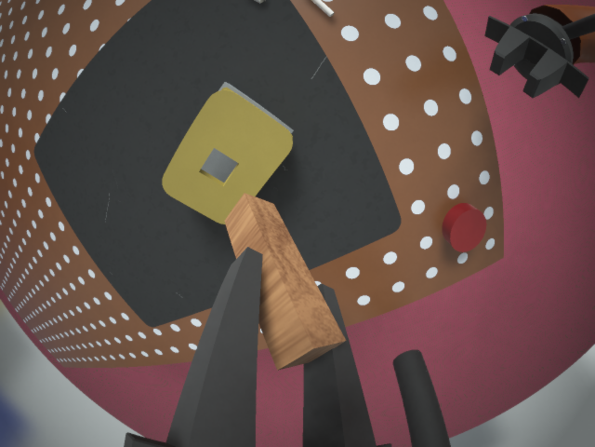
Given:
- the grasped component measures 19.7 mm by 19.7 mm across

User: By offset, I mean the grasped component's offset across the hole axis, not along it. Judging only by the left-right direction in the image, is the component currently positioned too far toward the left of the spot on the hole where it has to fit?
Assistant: No
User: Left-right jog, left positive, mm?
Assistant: 23 mm
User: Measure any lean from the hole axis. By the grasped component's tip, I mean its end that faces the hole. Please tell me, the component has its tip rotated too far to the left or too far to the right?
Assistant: Too far to the left.
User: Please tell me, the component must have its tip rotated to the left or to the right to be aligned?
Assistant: To the right.
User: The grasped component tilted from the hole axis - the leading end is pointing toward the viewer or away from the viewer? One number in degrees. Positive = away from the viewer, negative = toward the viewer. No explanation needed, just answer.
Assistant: -11
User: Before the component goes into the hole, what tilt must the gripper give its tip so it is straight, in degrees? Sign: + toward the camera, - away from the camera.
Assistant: -11°
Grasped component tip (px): (249, 212)
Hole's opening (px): (218, 167)
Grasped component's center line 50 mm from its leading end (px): (283, 292)
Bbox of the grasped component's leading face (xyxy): [224, 192, 273, 228]
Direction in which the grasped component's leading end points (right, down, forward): [-0.38, -0.70, 0.61]
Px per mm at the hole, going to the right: 1.3
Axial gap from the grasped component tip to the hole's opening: 60 mm
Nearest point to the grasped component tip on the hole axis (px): (205, 206)
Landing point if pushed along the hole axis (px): (249, 172)
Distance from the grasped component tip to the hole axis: 23 mm
